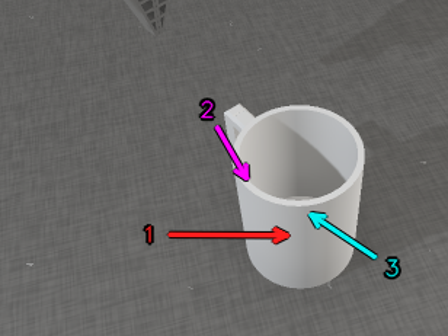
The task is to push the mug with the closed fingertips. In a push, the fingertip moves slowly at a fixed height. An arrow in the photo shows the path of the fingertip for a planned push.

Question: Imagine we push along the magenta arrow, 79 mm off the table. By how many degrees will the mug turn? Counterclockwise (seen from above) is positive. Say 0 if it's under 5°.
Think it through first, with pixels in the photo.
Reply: The push goes from (217, 127) to (246, 178).
In the photo, it goes mostly down.
The center of mass is at (292, 198). Projected to the push's height, it's at (291, 155).
The push's line passes left of the center of mass.
Pushing down, left of the center of mass, turns it counterclockwise.
Answer: 28
